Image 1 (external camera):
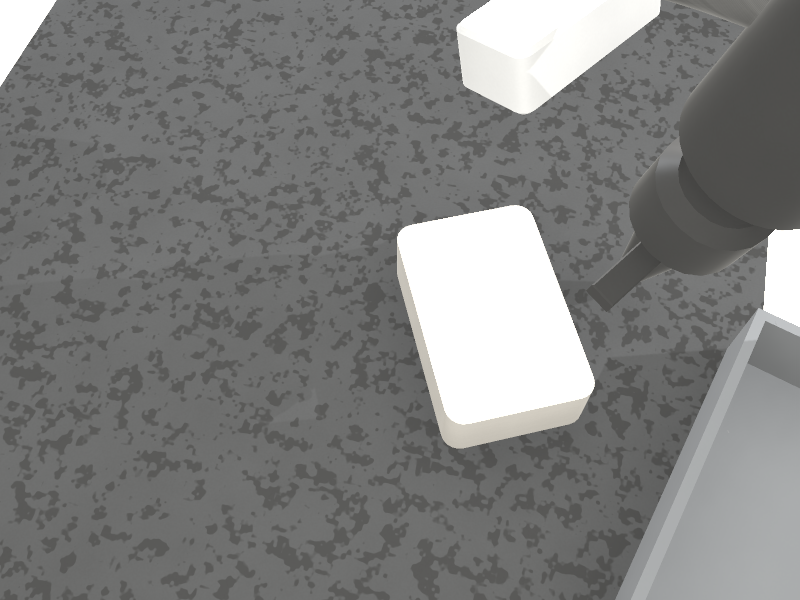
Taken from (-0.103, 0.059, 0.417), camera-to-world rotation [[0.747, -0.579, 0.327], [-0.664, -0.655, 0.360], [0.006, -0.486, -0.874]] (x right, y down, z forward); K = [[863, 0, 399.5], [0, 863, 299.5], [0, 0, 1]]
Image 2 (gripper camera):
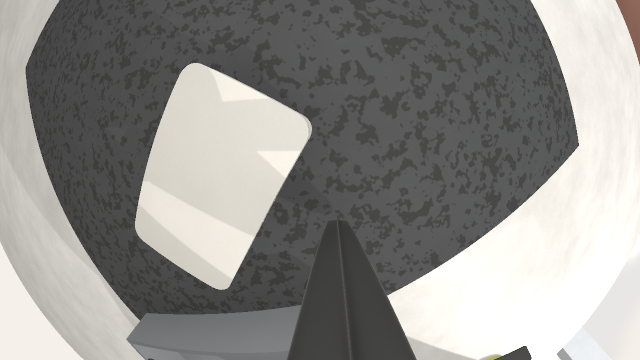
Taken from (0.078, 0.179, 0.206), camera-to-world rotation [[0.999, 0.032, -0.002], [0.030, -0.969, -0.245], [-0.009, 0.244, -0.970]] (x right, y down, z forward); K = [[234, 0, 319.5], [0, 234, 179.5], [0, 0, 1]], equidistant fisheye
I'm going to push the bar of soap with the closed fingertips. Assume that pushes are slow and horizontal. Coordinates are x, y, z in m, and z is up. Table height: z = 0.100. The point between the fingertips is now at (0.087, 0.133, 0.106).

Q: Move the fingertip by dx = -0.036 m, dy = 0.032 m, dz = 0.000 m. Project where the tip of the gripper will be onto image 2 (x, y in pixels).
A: (260, 153)

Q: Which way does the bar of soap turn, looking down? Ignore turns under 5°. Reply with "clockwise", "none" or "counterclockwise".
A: counterclockwise
